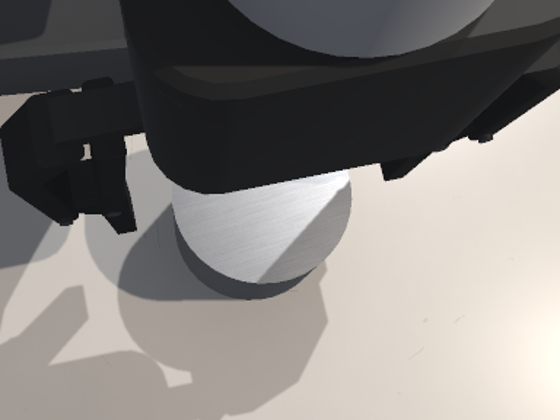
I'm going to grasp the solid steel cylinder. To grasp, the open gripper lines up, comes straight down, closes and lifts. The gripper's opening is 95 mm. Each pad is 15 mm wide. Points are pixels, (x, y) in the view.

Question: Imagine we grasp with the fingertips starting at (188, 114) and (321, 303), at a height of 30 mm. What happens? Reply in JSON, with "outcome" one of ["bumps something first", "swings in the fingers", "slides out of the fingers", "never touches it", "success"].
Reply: {"outcome": "success"}
